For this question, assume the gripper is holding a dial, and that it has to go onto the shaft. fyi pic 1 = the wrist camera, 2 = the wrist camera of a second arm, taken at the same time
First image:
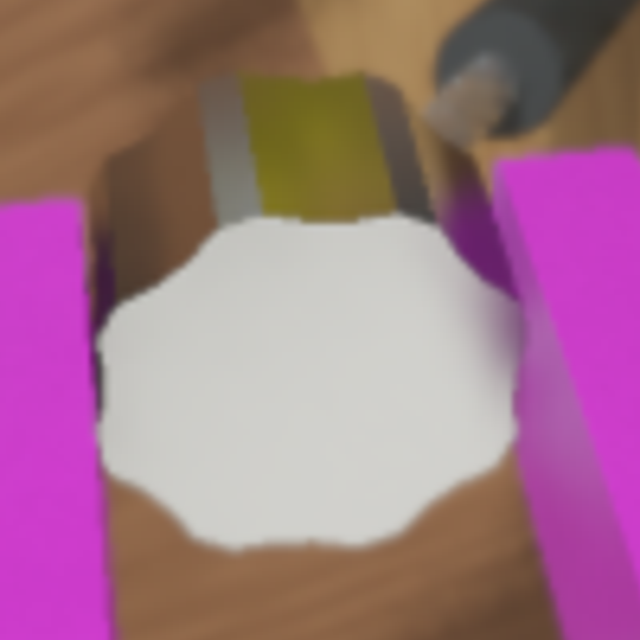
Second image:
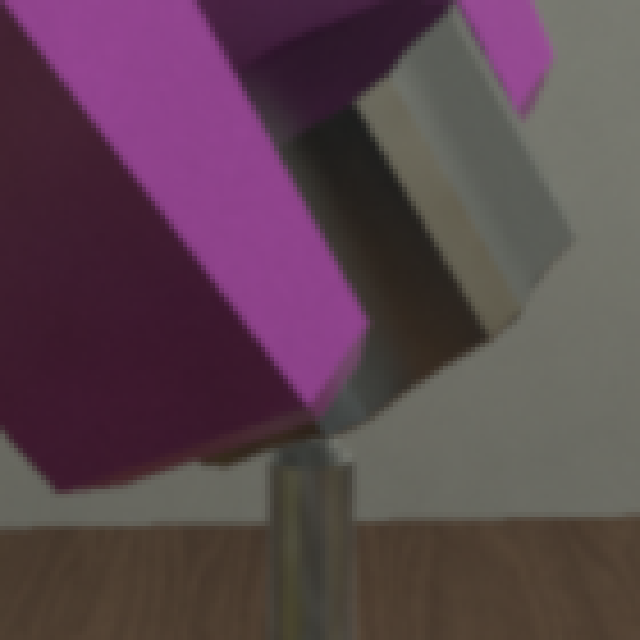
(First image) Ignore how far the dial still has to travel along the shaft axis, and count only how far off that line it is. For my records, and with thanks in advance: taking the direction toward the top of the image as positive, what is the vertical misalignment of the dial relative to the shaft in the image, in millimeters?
+5 mm

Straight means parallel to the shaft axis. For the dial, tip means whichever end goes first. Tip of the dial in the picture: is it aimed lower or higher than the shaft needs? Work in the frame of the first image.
higher

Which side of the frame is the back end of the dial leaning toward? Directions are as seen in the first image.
Right

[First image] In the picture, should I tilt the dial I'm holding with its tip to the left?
No
